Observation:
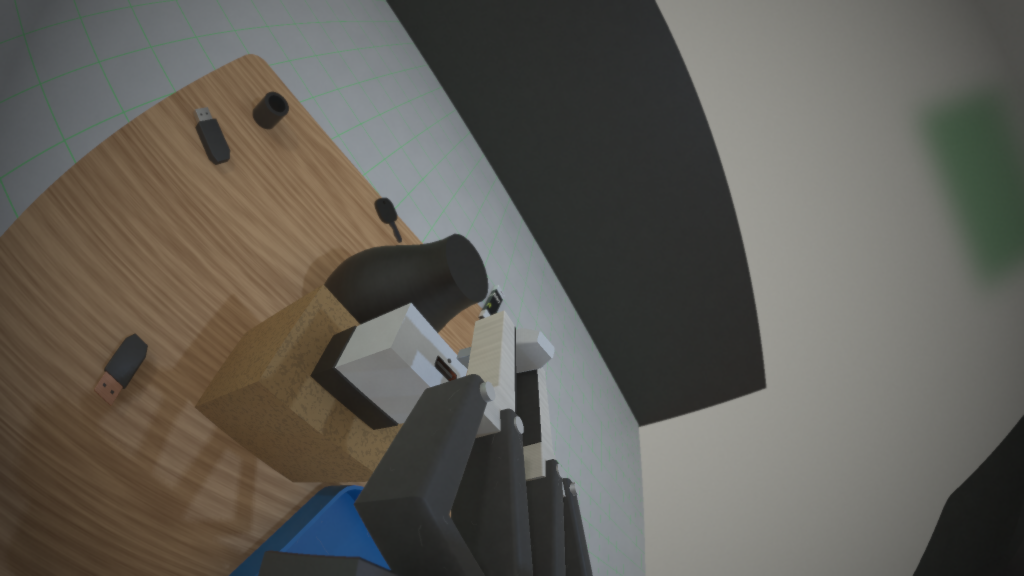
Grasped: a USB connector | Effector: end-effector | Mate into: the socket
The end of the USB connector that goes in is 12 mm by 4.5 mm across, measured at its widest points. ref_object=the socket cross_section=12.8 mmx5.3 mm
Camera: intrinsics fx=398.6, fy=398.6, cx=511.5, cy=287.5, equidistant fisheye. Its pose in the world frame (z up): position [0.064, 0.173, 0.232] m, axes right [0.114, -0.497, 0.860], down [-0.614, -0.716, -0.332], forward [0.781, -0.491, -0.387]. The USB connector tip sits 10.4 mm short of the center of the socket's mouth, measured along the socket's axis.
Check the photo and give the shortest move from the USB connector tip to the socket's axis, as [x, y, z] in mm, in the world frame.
[-0.8, 0.0, 0.0]
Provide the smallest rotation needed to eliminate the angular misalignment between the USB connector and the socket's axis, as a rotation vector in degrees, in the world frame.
[5, 10, 0]
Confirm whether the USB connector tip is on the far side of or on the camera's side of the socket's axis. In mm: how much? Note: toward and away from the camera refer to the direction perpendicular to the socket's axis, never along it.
far side, 0.5 mm
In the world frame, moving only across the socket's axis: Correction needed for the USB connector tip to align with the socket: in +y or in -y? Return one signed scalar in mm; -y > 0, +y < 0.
0.0
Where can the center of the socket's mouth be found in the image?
[446, 371]
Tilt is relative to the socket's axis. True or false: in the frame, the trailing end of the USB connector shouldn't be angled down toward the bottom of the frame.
True
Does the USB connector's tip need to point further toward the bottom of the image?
Yes
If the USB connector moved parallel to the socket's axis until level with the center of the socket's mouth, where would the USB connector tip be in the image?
[446, 369]
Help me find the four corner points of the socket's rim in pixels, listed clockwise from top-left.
[438, 355], [456, 375], [453, 385], [434, 366]
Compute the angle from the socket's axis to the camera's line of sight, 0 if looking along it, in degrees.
54°
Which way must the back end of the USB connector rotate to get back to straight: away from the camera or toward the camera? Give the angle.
Away from the camera, 11°
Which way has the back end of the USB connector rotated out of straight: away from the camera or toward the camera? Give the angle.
Toward the camera, 11°
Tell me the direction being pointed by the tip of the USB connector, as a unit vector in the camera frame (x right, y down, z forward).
[-0.78, 0.28, 0.55]
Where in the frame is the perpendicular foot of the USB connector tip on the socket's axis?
[467, 364]
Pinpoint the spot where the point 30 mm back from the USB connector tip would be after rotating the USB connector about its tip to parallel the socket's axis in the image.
[536, 341]
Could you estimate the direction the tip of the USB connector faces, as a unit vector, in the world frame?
[0.17, -0.08, -0.98]
